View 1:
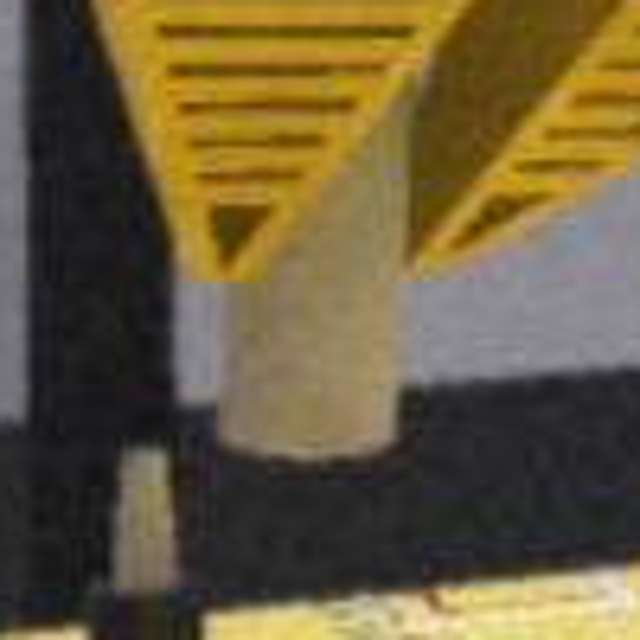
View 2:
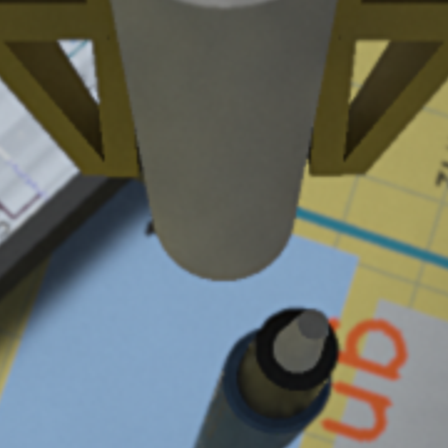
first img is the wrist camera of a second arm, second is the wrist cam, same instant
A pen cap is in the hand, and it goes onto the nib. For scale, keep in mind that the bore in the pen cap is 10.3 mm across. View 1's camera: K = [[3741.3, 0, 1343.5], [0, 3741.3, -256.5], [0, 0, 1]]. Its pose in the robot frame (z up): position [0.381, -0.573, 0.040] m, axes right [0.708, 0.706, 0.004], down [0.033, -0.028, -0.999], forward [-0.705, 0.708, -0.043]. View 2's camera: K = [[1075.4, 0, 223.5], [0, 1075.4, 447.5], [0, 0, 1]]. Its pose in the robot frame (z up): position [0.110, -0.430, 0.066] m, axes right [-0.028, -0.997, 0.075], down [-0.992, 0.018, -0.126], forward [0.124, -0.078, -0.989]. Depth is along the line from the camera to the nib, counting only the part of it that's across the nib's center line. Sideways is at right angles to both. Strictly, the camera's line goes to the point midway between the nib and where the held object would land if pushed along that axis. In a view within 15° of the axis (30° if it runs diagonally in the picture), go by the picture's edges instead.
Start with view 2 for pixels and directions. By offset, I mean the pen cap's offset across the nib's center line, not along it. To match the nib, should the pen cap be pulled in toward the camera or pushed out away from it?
Pulled in

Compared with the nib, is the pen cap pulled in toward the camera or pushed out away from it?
Pushed out

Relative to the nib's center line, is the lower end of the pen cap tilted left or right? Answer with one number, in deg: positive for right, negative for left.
4

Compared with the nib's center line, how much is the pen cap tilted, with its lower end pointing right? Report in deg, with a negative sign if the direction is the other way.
4

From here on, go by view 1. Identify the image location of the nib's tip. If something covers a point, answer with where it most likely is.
(144, 451)

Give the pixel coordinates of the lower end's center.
(305, 440)

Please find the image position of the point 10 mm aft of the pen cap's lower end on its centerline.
(314, 301)

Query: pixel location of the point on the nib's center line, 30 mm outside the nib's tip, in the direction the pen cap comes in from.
(140, 36)

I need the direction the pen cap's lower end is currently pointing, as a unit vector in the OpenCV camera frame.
[-0.06, 1.00, 0.00]

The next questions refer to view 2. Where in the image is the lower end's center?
(223, 213)

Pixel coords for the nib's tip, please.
(313, 324)

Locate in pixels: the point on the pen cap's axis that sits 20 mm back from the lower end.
(223, 108)

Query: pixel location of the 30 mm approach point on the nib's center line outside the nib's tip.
(394, 200)

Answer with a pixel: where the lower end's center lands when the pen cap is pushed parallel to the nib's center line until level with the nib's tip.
(223, 218)

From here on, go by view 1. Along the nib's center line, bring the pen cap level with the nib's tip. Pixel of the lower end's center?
(305, 456)

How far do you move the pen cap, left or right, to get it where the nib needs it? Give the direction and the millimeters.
11 mm left

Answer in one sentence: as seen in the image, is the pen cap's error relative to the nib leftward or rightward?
Its error is rightward.

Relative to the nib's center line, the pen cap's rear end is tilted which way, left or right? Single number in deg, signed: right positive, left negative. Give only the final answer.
4

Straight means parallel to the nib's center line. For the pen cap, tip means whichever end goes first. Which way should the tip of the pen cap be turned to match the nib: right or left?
Right
